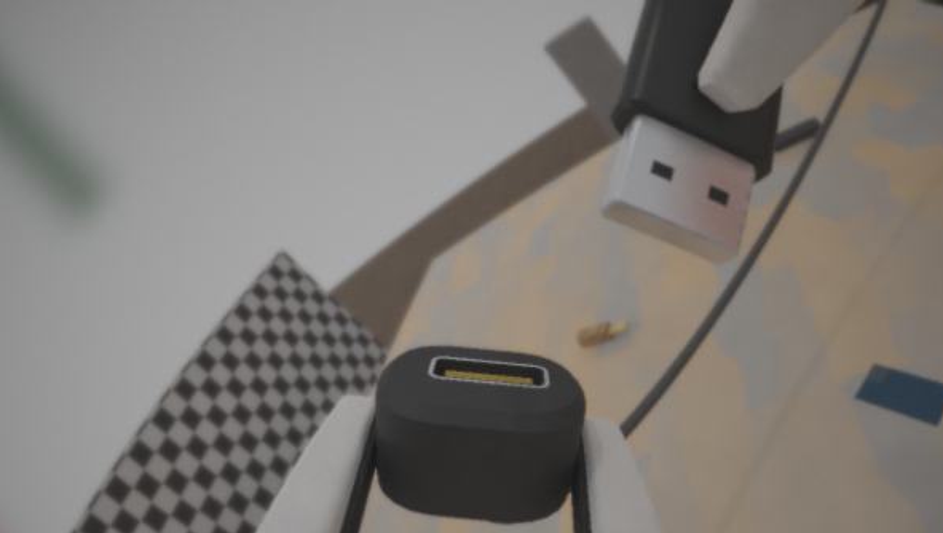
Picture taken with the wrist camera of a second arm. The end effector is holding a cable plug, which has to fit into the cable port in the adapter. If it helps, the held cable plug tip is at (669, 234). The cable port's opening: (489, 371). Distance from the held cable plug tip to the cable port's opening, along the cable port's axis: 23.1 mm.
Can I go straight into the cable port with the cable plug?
Not yet. Tilt the cable plug's tail end 9° to the left and 31° nearer to the camera, pivoting on its leading end. Shift the cable plug 18.2 mm to the left and 8.6 mm further from the camera. Then guide it straight in.

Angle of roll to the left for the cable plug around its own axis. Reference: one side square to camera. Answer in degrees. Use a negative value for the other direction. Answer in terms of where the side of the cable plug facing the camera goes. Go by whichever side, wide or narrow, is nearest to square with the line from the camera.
-17

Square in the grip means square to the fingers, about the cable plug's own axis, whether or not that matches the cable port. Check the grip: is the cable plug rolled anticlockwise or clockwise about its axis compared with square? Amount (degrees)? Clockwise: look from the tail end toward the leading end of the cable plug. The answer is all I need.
4° clockwise
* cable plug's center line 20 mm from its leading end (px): (705, 85)
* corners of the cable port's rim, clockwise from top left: (436, 357), (543, 368), (545, 387), (431, 376)
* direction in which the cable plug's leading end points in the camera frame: [-0.32, 0.95, -0.03]
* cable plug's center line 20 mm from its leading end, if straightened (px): (698, 42)
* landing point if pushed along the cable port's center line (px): (627, 428)
